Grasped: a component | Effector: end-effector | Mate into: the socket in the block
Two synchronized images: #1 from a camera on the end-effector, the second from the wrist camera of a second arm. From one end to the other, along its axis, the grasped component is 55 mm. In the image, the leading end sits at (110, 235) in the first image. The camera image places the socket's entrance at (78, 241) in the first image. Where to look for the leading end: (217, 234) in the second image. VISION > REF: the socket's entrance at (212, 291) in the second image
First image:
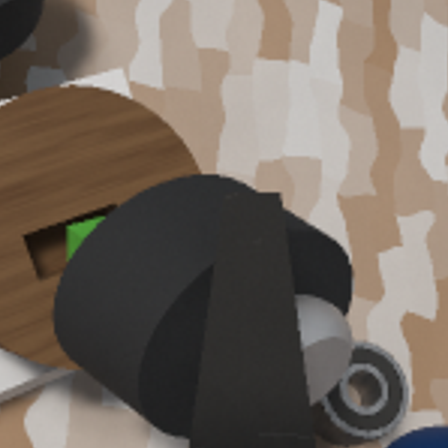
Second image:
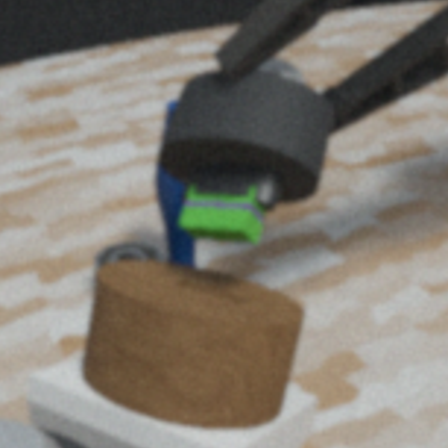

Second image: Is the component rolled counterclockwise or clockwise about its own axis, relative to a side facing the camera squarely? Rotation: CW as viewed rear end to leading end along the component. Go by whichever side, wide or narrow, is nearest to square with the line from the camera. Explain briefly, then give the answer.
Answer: Across its leading end, its midline runs from (188, 232) to (248, 237)
Square to the camera, that would run from (184, 224) to (251, 245)
So it's rolled about 33° clockwise
So: clockwise
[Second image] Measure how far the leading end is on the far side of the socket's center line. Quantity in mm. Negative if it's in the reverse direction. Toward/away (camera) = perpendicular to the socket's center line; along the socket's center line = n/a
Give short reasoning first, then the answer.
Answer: The second image: leading end at (217, 234), socket at (212, 291)
The first image: leading end at (110, 235), socket at (78, 241)
Let g be the gap along the axis, d the offset away from the second image's camera, and s the offset to the right in the second image
s ≈ -1.8 mm
In the second image it looks 15.3 mm out along the axis: 0.97 g + 0.22 d = 15.3
In the first image it looks -1.0 mm across the axis (down is positive): 0.76 d + 0.66 s = -1.0
Solving: g = 15.7 mm, d = 0.2 mm
So: 0.2
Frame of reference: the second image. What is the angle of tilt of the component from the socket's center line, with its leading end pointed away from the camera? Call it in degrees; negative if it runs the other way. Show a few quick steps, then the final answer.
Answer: If it were straight, the component would be seen about 81° from end-on
It's seen about 110° from end-on
Its rear end leans 110 - 81 = 29° away from the camera, so its leading end points towards the camera
So: -29
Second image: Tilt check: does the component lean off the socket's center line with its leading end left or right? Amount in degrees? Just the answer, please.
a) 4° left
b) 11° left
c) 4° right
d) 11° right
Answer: a
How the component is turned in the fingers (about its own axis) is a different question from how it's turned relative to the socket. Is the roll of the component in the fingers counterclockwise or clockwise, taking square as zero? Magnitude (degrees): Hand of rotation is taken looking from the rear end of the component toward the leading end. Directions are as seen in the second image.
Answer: clockwise, 8°
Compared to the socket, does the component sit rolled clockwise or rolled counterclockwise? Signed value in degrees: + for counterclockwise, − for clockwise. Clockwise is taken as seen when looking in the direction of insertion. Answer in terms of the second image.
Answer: -8
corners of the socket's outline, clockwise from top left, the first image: (22, 235), (115, 202), (131, 247), (39, 281)
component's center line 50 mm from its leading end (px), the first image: (289, 360)
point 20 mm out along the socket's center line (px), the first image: (111, 240)
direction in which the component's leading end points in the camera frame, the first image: [-0.66, -0.47, 0.59]
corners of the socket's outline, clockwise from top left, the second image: (171, 283), (188, 279), (253, 300), (239, 304)
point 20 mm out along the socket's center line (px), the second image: (227, 220)
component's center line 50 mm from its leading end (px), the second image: (263, 81)
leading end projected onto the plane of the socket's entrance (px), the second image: (206, 290)
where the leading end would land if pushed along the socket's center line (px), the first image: (84, 236)
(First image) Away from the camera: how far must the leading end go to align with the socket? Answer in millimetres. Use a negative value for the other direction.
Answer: -1.5
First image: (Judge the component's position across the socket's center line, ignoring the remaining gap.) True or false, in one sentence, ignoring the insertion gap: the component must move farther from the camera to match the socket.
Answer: False, it must not move farther from the camera.
